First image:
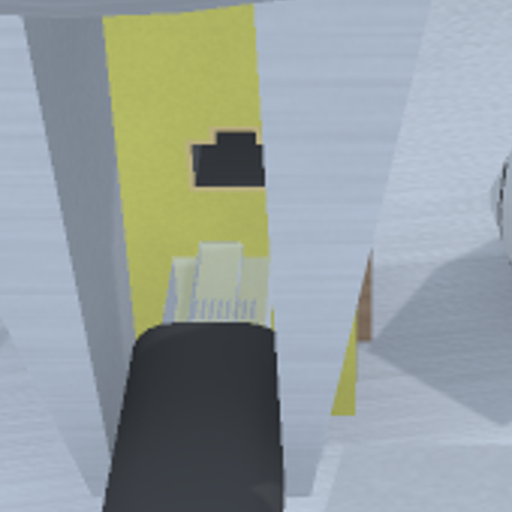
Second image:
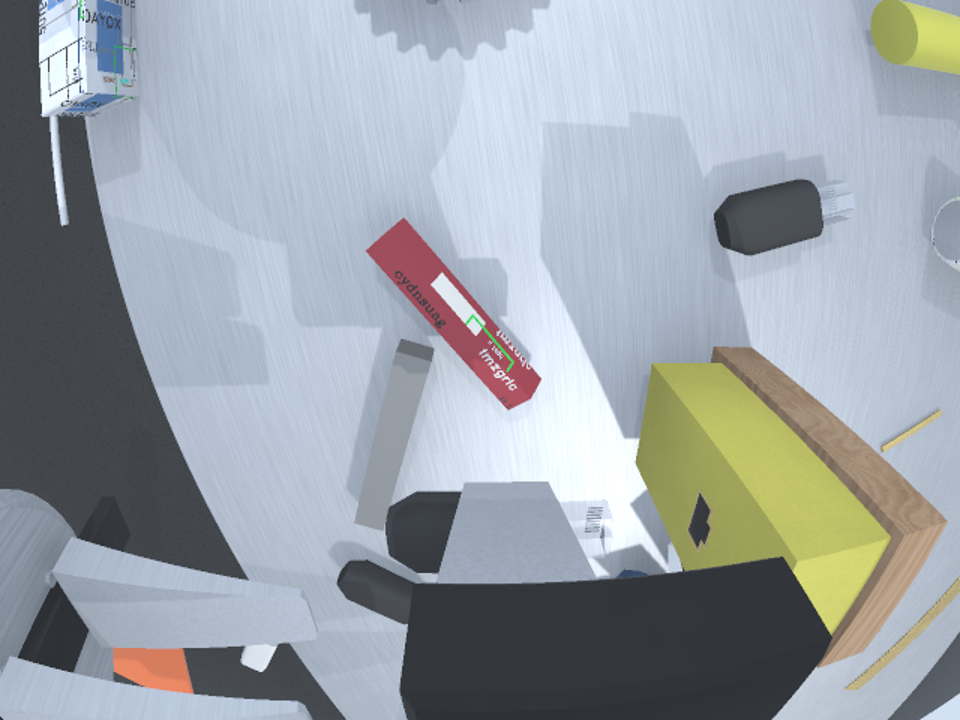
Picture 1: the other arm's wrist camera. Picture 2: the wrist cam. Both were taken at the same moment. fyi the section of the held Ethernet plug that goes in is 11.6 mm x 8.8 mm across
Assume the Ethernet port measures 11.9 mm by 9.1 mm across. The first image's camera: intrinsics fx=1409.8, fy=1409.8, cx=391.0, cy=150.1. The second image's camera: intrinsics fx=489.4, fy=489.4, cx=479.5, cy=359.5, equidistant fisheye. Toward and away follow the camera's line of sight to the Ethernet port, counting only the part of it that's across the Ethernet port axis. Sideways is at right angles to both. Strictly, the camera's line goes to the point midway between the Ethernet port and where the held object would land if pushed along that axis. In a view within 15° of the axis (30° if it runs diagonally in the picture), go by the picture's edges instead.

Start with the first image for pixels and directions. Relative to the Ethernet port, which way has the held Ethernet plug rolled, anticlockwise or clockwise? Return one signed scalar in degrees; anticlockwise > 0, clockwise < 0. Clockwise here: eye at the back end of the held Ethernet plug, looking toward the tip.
0
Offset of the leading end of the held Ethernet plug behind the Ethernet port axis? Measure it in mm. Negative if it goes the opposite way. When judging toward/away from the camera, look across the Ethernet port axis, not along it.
0.0
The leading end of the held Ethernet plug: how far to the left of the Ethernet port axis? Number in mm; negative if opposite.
0.0
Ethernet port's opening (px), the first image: (237, 165)
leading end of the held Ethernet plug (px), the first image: (223, 276)
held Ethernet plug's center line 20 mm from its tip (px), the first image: (209, 396)
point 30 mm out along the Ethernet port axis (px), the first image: (218, 317)
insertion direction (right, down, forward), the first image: [-0.02, -0.58, 0.81]
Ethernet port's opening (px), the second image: (699, 521)
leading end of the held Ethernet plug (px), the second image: (606, 528)
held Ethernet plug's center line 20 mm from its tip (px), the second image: (516, 532)
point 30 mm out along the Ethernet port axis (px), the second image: (574, 530)
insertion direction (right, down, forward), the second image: [1.00, 0.00, 0.01]
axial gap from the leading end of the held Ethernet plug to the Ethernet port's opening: 22.7 mm
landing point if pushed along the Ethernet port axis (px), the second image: (699, 520)
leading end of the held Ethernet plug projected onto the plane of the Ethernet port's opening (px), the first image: (237, 165)
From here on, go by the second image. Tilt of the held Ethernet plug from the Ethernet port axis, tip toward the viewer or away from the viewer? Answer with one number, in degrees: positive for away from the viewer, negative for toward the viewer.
0
